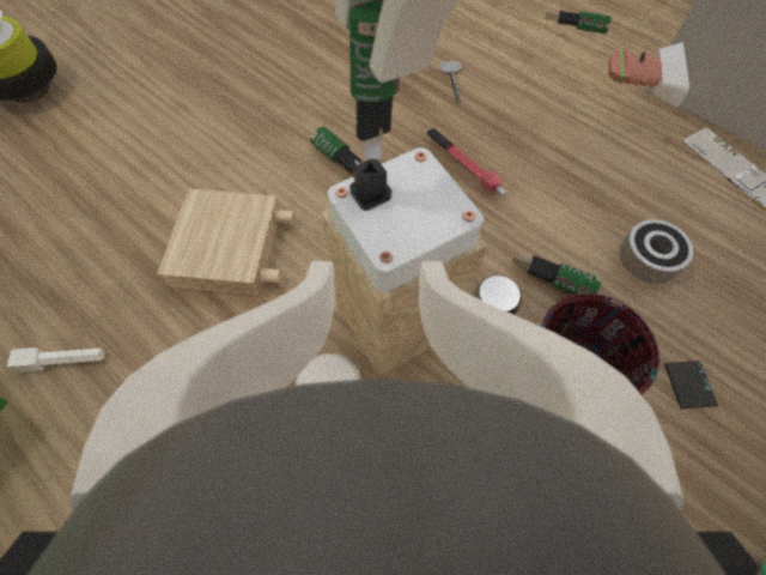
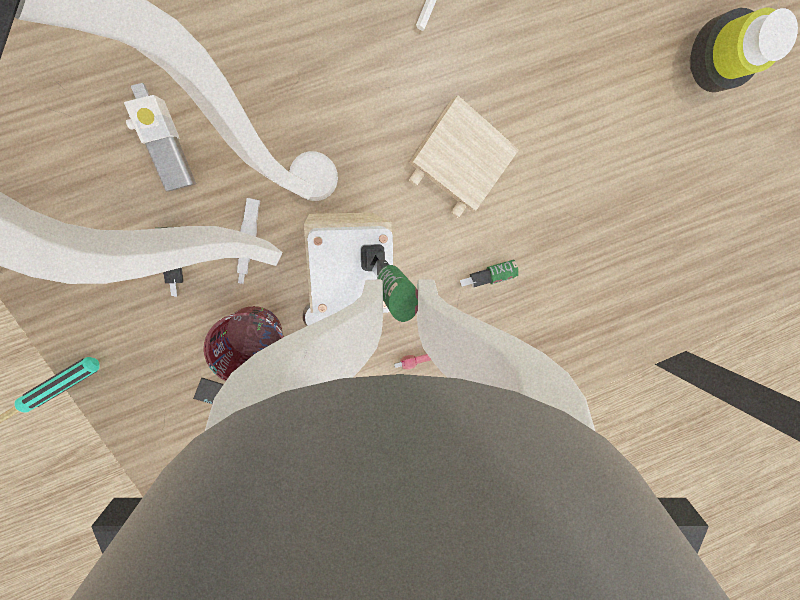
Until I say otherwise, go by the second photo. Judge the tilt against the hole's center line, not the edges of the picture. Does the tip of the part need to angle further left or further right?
Further right
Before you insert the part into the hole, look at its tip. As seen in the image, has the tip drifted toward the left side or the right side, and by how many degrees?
The left side, 4 degrees
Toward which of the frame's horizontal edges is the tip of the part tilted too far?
Toward the top edge
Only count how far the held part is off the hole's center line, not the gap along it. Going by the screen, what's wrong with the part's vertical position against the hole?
It's low
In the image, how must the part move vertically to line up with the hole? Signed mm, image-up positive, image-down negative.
+1.3 mm
